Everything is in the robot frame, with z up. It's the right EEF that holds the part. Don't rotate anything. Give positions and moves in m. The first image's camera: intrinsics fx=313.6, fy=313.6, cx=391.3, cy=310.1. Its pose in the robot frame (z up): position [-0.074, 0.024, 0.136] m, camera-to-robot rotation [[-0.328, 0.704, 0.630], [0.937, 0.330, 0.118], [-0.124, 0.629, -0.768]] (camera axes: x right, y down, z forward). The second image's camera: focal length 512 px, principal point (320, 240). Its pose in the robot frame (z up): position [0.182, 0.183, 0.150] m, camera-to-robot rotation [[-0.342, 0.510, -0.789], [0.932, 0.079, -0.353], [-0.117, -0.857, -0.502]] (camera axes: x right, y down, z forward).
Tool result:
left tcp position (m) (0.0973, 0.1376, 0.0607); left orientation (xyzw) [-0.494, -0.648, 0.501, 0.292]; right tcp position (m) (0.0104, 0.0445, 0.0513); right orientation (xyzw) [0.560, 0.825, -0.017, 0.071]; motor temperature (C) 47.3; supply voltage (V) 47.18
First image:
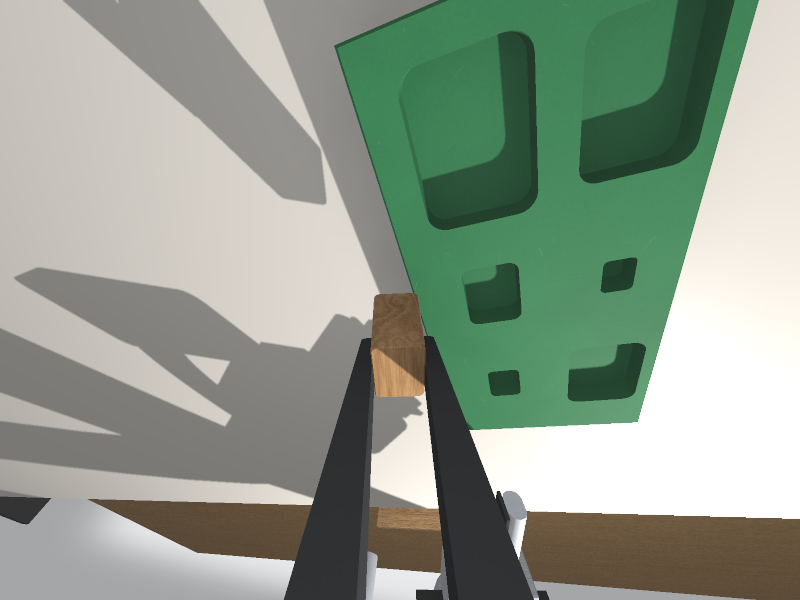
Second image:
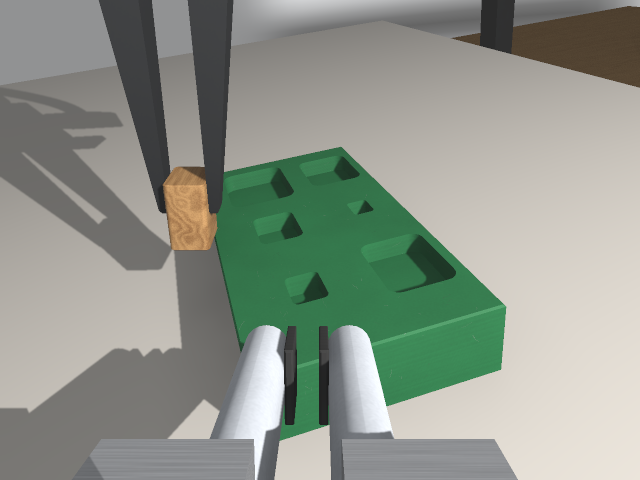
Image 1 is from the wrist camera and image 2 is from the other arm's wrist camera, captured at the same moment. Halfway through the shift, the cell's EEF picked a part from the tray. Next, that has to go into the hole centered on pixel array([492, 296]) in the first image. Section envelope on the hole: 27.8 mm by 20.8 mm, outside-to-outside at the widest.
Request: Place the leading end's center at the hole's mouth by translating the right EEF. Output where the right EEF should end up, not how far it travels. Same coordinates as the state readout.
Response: (-0.0130, 0.0762, 0.0468)
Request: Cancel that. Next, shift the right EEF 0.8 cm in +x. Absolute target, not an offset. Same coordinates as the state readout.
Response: (0.0184, 0.0445, 0.0513)
